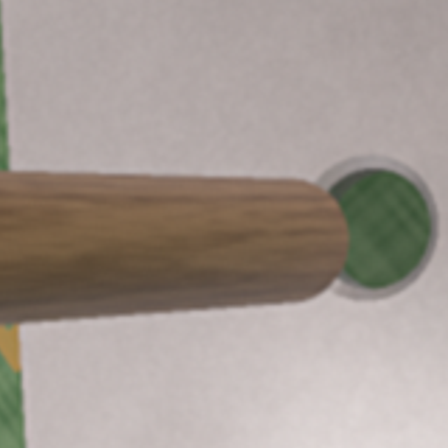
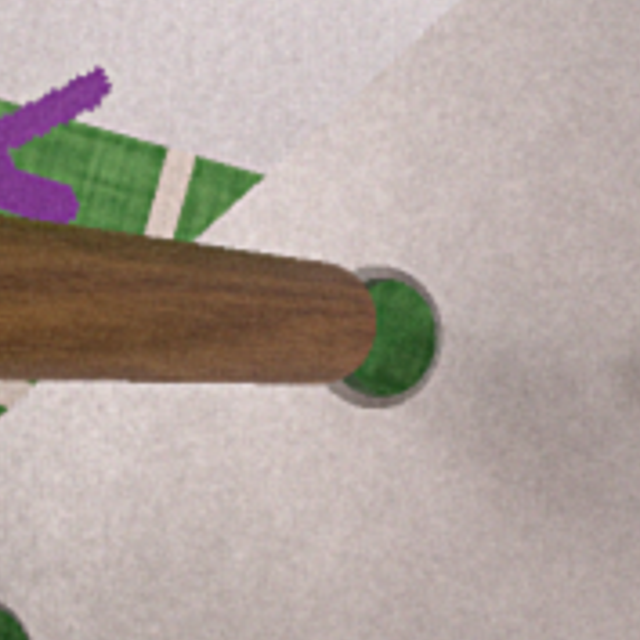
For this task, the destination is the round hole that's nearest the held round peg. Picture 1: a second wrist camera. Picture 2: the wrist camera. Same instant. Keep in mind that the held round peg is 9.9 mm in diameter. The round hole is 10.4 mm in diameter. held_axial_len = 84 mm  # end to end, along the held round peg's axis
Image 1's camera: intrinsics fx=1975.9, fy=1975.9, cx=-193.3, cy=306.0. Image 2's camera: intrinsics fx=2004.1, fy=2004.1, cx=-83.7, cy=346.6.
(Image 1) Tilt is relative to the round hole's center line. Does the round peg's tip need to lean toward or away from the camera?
It needs to lean away from the camera.

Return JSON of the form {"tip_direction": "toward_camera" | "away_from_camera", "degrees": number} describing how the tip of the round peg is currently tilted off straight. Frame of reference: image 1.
{"tip_direction": "toward_camera", "degrees": 2}

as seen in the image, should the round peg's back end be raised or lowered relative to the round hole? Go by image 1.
it should be raised.

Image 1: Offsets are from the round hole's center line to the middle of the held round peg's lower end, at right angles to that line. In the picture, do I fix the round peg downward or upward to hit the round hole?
Fix it upward in the picture.

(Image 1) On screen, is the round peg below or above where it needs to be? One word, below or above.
below
